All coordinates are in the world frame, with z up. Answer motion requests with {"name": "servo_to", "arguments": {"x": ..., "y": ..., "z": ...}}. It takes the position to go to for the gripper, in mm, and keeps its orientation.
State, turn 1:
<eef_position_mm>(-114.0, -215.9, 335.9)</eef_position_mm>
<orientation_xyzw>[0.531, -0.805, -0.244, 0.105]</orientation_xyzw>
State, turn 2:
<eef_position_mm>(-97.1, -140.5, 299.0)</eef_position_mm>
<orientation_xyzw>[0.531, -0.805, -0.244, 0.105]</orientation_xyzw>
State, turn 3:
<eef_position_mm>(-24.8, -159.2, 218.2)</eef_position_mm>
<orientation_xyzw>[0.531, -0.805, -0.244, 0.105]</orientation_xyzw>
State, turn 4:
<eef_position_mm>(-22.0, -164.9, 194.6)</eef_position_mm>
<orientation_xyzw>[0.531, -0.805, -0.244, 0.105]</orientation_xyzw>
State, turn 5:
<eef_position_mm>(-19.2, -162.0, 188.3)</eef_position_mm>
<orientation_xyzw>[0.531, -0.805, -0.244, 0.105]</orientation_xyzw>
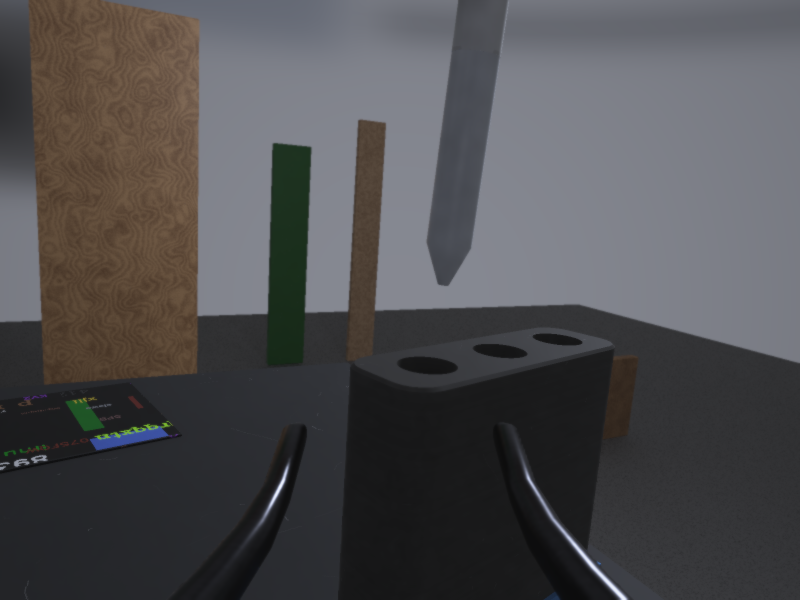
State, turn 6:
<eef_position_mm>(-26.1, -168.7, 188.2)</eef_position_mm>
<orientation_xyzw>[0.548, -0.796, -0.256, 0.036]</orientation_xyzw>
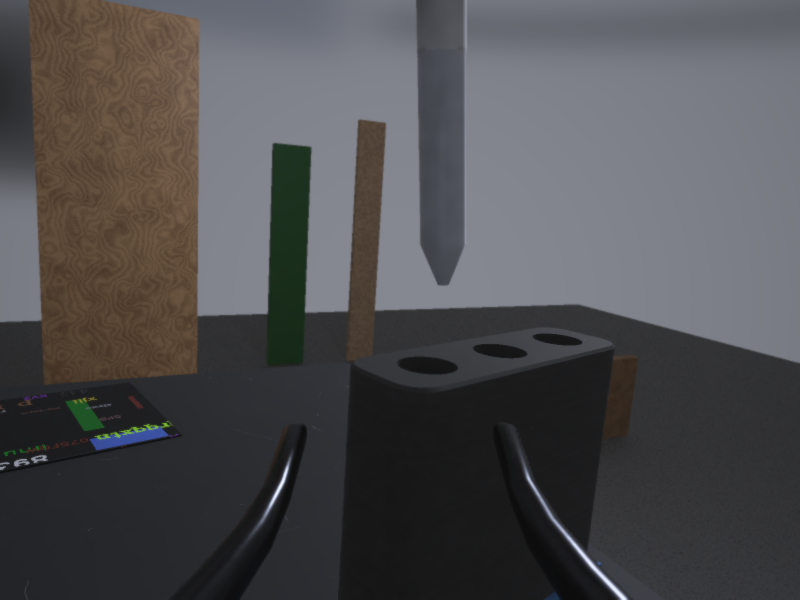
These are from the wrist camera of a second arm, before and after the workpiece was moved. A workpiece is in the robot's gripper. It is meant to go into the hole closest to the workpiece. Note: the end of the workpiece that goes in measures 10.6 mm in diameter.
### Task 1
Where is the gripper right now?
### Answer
(-26.1, -168.7, 188.2)

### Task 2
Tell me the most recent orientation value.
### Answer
[0.548, -0.796, -0.256, 0.036]

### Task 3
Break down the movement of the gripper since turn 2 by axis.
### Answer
(71.0, -28.2, -110.8)
